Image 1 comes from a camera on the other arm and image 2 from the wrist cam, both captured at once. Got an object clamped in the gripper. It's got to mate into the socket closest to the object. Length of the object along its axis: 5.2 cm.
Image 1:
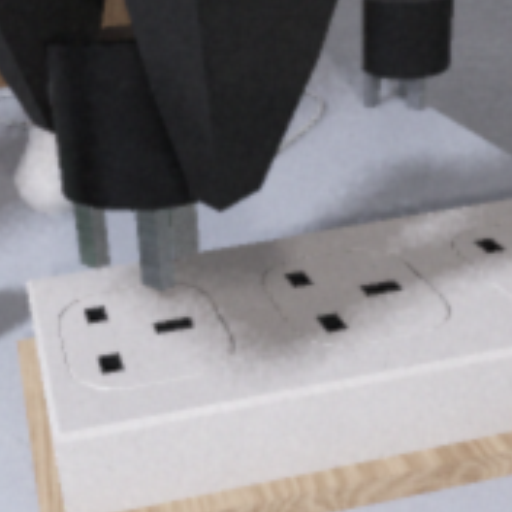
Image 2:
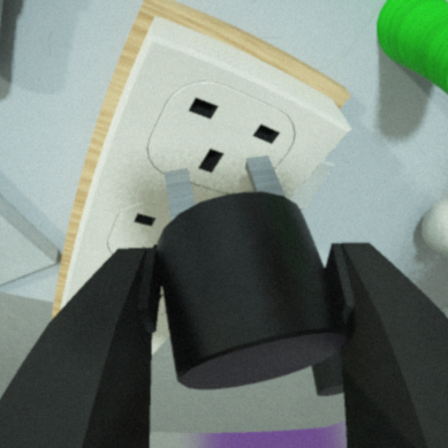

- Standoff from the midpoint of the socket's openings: 17.0 mm
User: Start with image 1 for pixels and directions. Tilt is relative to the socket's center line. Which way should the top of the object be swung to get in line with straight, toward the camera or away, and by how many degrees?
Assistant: Toward the camera, 8°
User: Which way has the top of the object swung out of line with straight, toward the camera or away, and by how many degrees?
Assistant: Away from the camera, 8°
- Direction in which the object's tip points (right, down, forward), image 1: [0.09, 0.95, 0.29]
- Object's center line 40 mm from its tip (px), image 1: (142, 88)
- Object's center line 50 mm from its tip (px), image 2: (262, 356)
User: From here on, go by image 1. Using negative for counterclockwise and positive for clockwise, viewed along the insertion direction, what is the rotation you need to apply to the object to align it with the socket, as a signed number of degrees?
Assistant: +30°
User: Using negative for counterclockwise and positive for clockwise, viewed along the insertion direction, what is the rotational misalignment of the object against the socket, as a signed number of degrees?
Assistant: -30°
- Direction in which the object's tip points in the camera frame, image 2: [-0.21, -0.86, 0.46]
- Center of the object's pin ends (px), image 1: (157, 263)
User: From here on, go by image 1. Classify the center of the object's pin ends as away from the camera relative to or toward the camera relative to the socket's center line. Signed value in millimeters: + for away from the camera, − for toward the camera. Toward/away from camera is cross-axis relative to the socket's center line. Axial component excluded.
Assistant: 0.6
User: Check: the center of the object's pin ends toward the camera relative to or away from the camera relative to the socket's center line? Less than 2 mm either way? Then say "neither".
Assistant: neither
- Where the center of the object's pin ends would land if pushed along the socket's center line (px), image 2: (213, 155)
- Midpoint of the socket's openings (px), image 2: (221, 144)
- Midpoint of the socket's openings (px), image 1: (142, 330)
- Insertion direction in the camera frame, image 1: [0.09, 0.90, 0.42]
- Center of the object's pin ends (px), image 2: (218, 190)
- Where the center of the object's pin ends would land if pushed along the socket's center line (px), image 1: (163, 327)
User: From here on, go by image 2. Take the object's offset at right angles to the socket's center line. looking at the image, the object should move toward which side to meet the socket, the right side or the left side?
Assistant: the right side
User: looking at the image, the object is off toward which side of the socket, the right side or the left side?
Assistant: the left side
